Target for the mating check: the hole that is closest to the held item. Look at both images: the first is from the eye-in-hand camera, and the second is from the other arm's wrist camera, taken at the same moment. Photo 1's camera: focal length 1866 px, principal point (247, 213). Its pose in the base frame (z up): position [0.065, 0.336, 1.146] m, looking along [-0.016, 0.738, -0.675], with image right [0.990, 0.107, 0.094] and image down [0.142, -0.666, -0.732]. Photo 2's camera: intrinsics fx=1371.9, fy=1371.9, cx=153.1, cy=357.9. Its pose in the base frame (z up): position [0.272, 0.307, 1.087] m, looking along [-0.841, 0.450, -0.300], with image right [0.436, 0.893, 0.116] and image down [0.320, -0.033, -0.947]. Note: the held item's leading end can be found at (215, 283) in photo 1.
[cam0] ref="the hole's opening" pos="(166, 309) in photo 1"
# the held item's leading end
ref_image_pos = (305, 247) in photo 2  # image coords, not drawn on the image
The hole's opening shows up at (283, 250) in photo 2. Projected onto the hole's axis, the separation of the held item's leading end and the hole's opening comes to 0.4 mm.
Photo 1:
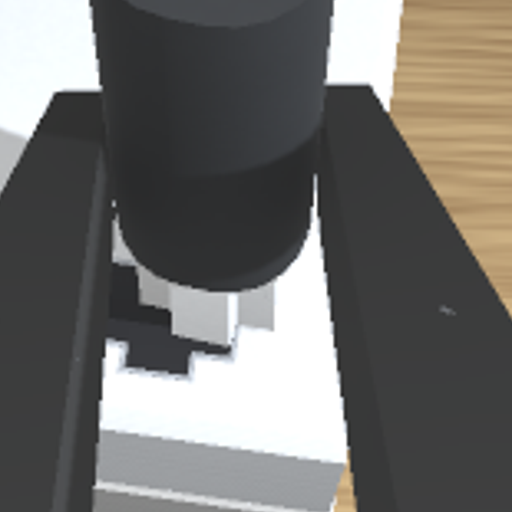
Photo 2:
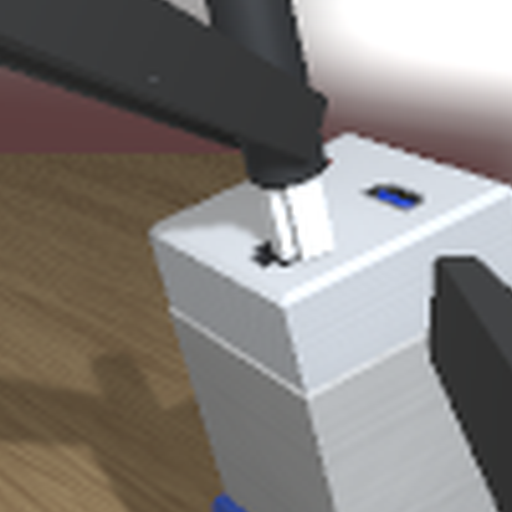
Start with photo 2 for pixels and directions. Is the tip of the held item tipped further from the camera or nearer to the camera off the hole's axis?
nearer

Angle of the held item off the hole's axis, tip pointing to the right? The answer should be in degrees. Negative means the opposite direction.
-1

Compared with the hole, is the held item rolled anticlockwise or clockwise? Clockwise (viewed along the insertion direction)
clockwise

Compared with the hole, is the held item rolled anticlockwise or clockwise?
clockwise

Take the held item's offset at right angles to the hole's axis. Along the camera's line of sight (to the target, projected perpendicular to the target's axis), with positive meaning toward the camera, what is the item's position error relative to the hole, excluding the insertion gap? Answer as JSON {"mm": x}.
{"mm": 2}

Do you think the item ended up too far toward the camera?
Yes
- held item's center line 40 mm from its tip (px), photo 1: (213, 55)
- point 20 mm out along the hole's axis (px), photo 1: (166, 221)
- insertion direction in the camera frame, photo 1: [-0.04, 0.38, 0.92]
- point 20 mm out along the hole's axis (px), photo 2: (258, 154)
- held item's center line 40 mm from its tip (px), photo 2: (258, 43)
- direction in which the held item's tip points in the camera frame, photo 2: [0.26, 0.87, 0.42]
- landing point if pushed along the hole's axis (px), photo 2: (306, 250)
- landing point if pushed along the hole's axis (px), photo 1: (215, 285)
